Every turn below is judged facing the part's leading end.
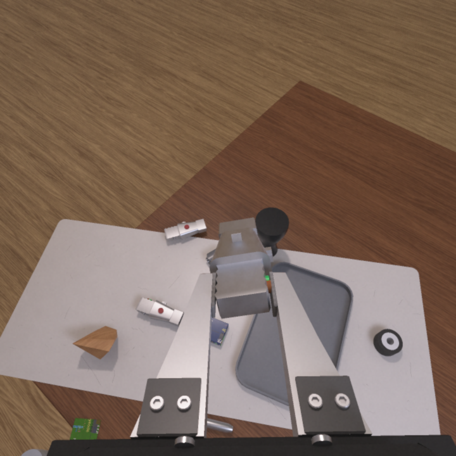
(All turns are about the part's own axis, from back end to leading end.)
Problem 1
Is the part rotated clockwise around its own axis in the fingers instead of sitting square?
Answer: Yes
